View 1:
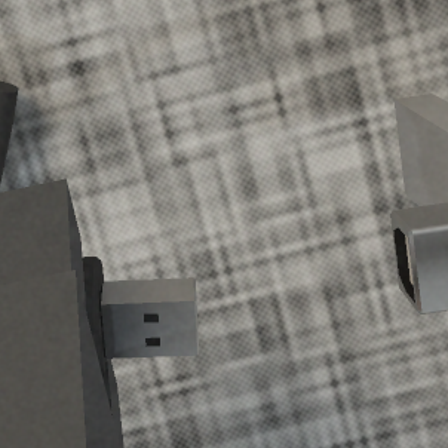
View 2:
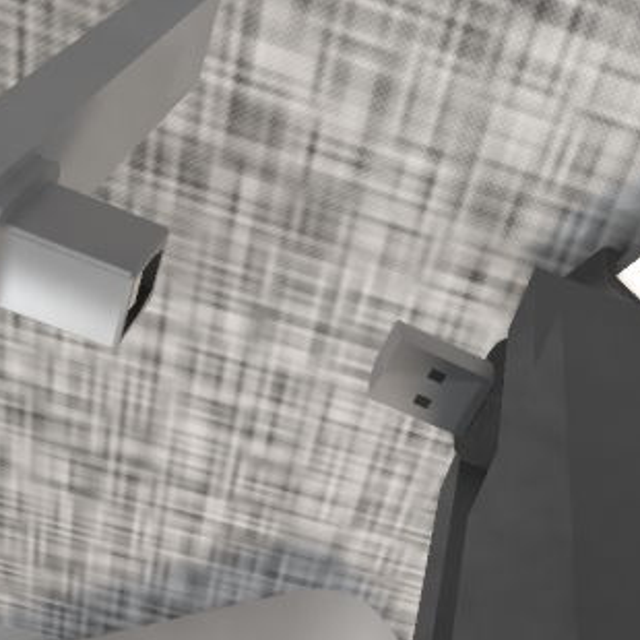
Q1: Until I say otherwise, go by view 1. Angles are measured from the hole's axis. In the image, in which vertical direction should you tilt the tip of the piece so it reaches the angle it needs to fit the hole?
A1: Up
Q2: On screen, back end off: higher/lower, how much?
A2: Higher, 6°
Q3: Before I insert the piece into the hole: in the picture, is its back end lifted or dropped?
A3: Lifted
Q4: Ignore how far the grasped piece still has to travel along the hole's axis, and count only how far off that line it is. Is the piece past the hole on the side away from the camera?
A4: Yes
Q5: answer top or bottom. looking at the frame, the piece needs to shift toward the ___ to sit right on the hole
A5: top
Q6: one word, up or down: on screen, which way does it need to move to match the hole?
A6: up
